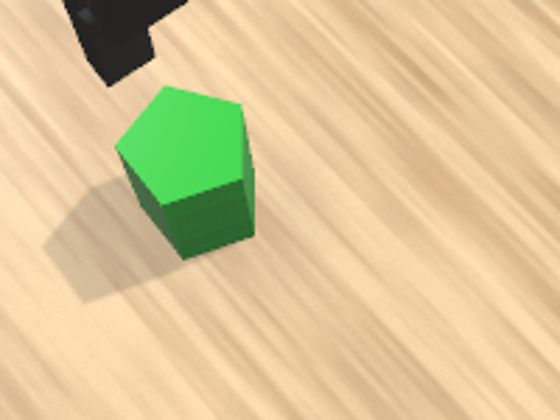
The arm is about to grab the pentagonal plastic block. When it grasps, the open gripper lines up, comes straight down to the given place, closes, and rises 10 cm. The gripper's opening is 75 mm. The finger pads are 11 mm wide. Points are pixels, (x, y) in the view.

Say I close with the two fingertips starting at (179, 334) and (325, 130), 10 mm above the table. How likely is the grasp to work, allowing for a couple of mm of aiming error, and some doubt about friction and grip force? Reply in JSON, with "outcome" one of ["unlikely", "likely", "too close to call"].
{"outcome": "unlikely"}
